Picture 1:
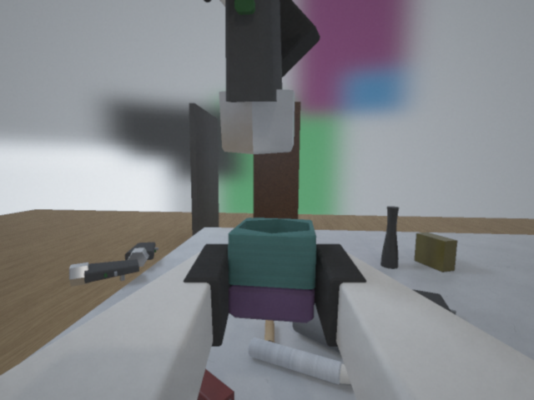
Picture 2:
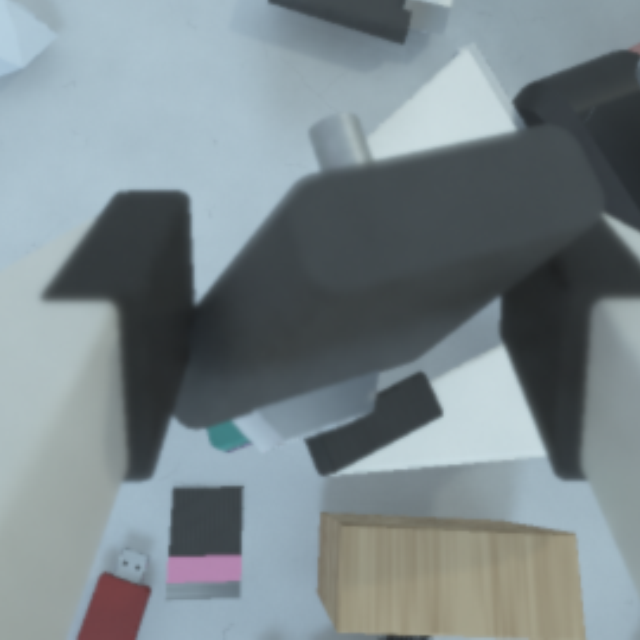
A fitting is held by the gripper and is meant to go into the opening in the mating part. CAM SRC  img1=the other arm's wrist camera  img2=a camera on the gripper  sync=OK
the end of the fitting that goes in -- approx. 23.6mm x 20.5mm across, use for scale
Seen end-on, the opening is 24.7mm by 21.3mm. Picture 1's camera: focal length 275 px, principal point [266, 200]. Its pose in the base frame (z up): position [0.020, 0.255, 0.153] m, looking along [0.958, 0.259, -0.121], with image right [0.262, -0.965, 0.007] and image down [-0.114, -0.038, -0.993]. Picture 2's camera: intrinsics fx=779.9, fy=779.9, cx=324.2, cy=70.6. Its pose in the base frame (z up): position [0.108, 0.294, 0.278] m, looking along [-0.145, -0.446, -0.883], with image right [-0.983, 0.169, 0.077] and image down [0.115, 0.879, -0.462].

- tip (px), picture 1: [259, 149]
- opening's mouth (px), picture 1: [275, 225]
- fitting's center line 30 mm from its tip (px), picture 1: [257, 40]
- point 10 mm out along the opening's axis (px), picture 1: [275, 193]
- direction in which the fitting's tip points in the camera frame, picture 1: [0.01, 0.96, 0.29]
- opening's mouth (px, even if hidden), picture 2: [270, 352]
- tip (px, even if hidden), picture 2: [280, 365]
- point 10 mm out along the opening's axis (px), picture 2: [270, 344]
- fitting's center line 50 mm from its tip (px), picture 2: [386, 264]
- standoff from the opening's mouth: 23.7 mm
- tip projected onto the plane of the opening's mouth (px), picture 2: [280, 382]
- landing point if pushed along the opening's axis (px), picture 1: [259, 224]

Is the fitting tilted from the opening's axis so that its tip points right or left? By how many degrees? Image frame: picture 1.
right, 1°

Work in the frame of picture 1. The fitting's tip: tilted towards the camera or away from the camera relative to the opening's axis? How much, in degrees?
away, 12°

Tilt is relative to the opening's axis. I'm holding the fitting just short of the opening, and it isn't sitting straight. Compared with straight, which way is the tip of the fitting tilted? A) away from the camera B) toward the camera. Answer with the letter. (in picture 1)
A

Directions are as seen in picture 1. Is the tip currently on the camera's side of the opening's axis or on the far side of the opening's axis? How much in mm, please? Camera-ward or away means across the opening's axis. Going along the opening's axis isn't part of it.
far side, 0.5 mm

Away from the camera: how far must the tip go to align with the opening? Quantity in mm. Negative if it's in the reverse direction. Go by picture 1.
-0.5

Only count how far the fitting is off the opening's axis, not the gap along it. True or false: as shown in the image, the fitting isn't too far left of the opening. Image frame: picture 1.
False

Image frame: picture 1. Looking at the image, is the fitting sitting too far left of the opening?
Yes

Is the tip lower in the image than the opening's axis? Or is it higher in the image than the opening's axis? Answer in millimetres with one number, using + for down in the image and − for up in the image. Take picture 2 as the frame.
4.9

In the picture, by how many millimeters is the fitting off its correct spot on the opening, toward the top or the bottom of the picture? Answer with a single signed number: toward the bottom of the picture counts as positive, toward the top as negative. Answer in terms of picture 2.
+4.9 mm
